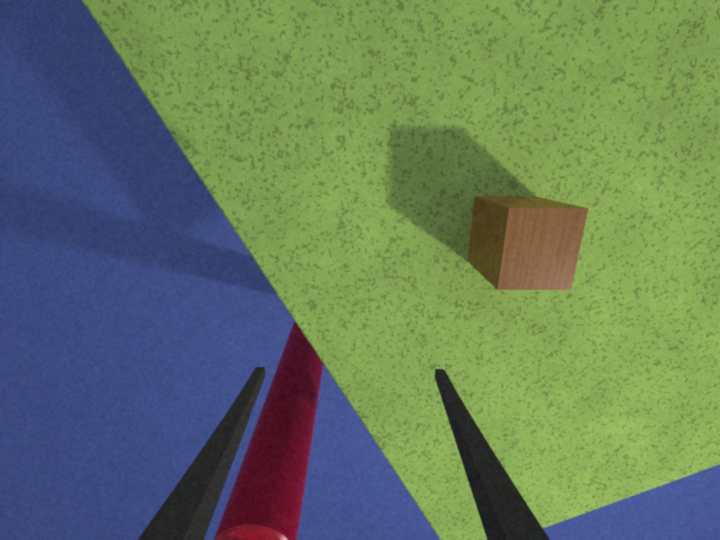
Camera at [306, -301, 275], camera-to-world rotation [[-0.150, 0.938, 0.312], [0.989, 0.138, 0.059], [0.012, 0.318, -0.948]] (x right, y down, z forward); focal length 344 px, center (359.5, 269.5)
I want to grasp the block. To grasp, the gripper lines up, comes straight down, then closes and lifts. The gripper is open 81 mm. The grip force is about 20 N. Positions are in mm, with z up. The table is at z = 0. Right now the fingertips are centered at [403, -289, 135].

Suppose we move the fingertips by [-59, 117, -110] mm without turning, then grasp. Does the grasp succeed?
Yes

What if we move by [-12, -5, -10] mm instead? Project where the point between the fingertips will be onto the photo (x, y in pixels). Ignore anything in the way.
[343, 337]

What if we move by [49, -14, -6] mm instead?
[311, 440]

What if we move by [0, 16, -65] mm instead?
[375, 315]

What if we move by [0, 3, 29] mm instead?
[356, 415]

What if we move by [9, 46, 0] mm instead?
[440, 397]

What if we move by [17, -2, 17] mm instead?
[339, 425]

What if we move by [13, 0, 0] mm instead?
[346, 393]

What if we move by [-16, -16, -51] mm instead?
[328, 295]
